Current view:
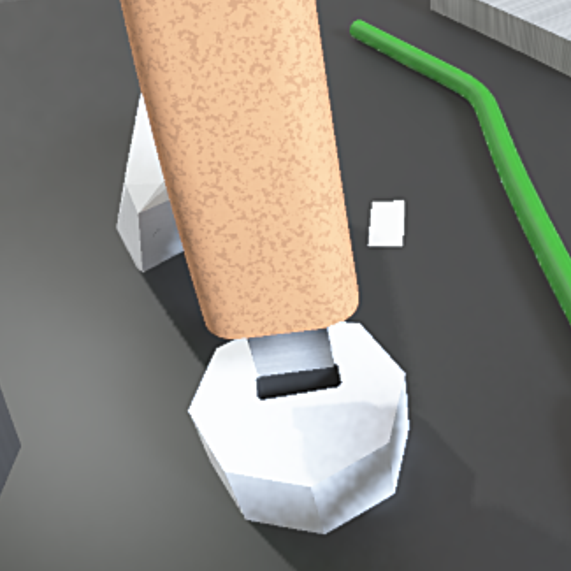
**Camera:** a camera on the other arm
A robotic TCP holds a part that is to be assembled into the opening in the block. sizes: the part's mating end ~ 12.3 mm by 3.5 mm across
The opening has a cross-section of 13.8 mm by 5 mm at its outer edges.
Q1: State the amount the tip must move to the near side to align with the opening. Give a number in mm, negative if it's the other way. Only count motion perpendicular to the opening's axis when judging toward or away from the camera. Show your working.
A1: Tip at [296, 364], opening at [298, 381]
Gap along the axis ≈ 6.9 mm
Pushed straight in, it lands at [302, 390]
Its miss has a component of 9.9 px to the near side
Scale that way ≈ 4.69 px/mm
Offset = 9.9 / 4.69 = 2.1 mm
Answer: -2.1
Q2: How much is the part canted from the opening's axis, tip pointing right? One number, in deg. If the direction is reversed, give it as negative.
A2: 1
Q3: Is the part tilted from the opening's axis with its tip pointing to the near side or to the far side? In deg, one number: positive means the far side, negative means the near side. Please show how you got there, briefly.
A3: Tip at [296, 364]
50 mm back along its center line: [230, 62]
If it were straight, that would be at [238, 84]
The difference has a component of 26.6 px to the far side
At about 3.77 px/mm, that's 26.6 / 3.77 = 7.1 mm
Its top leans asin(7.1 / 50) = 8° that way, so its tip points to the near side
Answer: -8
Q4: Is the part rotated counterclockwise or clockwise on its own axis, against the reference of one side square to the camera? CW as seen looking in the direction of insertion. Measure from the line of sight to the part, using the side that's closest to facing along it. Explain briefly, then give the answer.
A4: Across its tip, its midline runs from [259, 368] to [332, 359]
Square to the camera, that would run from [259, 372] to [332, 355]
So it's rolled about 9° clockwise
Answer: Clockwise
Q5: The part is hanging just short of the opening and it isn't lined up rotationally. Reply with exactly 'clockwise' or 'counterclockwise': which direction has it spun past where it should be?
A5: clockwise
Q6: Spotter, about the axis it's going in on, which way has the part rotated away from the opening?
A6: Clockwise
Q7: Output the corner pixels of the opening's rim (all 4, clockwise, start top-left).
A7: [256, 377], [336, 363], [341, 385], [258, 399]
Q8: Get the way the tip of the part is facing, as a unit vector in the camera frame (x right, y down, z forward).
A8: [0.09, 0.86, 0.49]
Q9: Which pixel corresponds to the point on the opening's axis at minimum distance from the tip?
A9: [292, 354]
